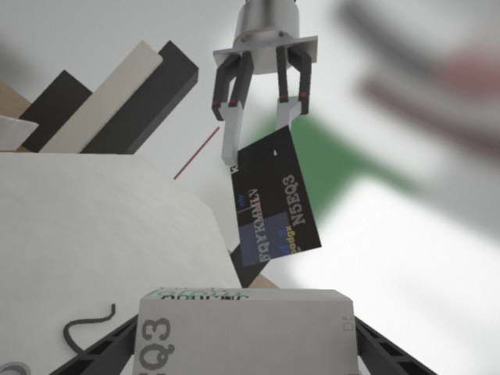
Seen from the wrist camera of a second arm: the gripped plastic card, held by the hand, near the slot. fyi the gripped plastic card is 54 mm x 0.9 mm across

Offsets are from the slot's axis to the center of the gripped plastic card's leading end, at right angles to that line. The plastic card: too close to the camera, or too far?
Too far
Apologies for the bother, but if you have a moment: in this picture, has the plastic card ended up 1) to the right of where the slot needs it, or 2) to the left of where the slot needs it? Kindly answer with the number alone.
1
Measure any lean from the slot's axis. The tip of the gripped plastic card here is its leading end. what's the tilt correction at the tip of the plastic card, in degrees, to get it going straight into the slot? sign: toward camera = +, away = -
-11.3°
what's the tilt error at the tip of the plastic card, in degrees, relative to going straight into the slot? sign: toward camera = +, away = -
+11.3°
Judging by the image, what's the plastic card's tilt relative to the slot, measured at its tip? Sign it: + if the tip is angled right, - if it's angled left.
9.9°
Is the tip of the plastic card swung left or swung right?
It's swung right.
